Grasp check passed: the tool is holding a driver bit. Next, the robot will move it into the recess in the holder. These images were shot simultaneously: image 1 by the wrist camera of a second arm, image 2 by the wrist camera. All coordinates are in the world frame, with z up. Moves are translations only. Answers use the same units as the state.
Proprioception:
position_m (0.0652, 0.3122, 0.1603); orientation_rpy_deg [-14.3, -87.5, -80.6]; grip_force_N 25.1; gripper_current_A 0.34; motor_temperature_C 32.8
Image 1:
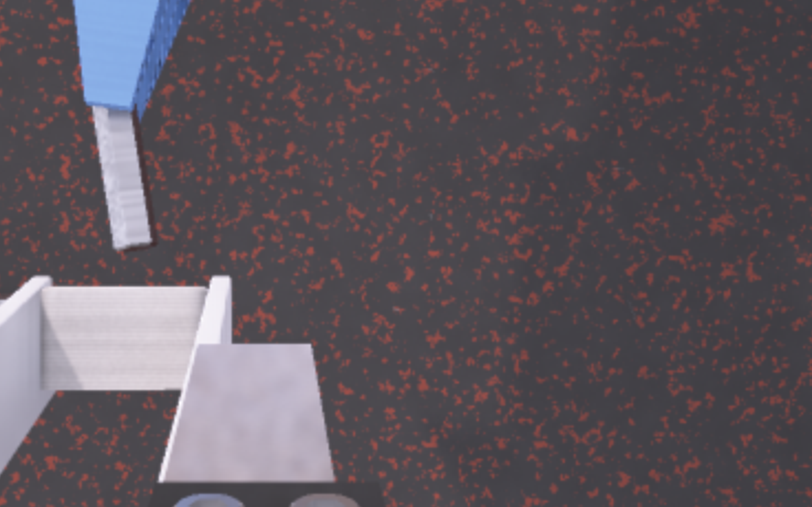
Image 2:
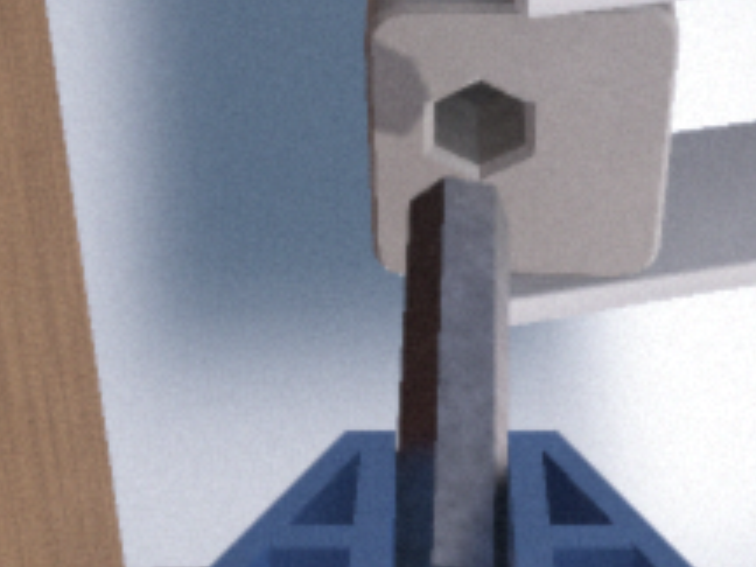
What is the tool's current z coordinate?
0.1603 m
